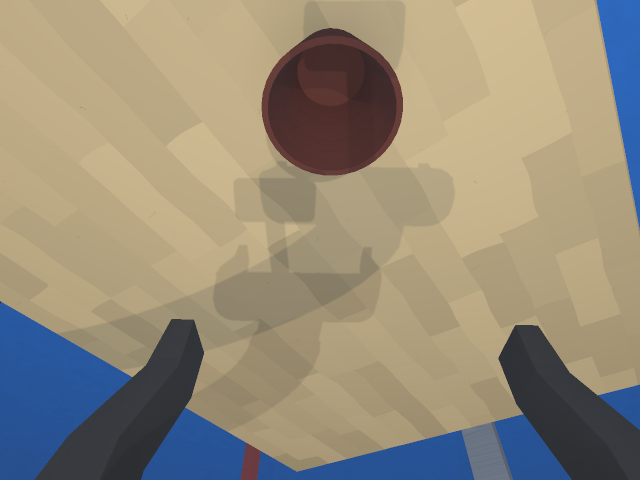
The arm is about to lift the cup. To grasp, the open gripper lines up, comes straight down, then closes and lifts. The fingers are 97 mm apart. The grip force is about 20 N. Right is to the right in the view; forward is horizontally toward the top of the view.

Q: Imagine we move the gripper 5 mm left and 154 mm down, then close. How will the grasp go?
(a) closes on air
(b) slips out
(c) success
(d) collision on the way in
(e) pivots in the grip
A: c

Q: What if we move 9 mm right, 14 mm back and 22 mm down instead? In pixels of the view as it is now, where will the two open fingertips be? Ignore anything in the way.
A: (245, 314) and (498, 318)

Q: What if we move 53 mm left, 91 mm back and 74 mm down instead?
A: (172, 327) and (330, 329)

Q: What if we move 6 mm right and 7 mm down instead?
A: (223, 320) and (517, 325)

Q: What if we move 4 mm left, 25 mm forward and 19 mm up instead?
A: (142, 338) and (550, 345)
